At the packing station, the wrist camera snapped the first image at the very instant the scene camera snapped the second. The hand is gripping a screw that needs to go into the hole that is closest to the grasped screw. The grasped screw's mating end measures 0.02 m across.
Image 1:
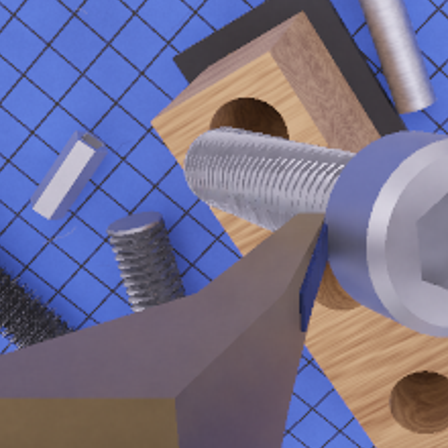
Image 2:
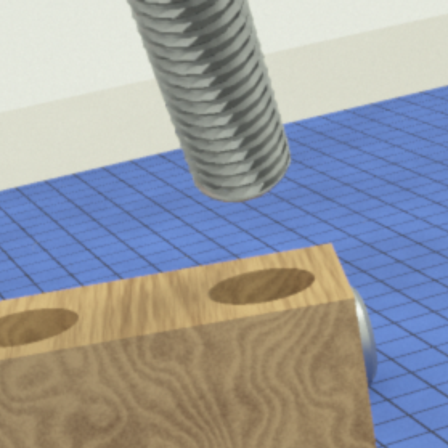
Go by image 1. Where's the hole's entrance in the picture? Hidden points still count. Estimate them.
(248, 136)
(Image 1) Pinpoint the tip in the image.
(221, 166)
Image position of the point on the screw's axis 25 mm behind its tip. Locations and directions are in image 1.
(258, 178)
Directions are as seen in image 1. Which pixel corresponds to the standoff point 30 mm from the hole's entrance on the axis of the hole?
(226, 170)
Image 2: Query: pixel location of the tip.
(242, 166)
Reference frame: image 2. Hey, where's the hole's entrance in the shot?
(261, 285)
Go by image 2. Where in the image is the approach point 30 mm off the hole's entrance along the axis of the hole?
(236, 135)
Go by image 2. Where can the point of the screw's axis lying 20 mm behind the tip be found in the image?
(217, 90)
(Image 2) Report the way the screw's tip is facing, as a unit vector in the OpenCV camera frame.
[0.18, 0.52, 0.83]
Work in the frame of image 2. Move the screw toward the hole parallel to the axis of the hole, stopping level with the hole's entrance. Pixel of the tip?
(261, 281)
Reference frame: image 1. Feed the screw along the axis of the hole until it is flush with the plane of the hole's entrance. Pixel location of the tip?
(239, 140)
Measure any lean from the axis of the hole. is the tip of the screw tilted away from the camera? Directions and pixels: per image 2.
yes
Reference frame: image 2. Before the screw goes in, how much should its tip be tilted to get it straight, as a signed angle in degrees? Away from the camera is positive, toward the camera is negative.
-32°
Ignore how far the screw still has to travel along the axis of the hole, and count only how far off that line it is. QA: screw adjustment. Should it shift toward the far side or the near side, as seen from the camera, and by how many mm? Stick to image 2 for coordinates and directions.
Near side, 2.9 mm
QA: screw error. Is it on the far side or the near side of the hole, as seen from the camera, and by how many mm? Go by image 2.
Far side, 2.9 mm
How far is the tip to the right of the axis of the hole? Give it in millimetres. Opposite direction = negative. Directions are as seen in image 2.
+0.2
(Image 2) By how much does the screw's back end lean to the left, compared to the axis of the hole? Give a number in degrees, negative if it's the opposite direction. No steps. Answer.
+6
